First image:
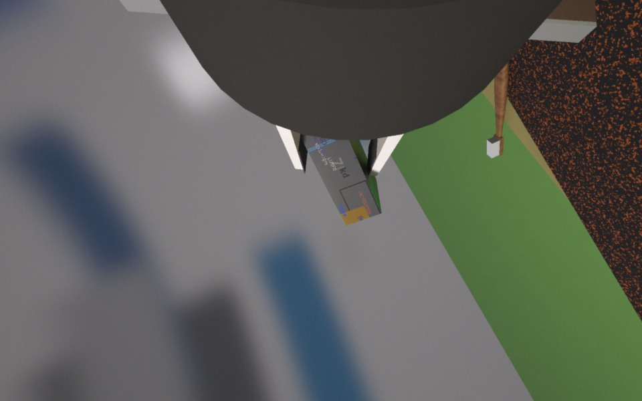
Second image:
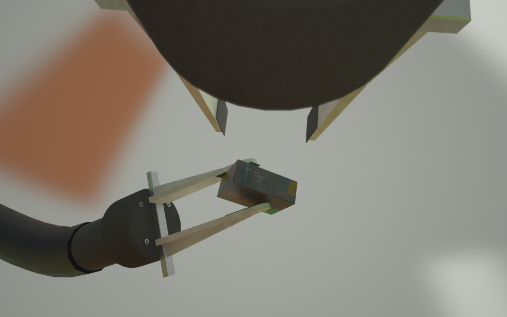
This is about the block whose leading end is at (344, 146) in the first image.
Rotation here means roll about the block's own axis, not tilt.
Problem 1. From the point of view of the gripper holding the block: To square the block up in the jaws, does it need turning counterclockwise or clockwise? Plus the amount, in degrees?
clockwise, 29 degrees
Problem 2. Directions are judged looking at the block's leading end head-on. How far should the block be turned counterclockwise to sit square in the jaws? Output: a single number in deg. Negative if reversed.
29
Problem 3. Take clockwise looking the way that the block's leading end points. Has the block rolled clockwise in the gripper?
no
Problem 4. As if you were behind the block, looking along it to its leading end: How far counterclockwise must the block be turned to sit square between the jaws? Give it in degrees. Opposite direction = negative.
-29
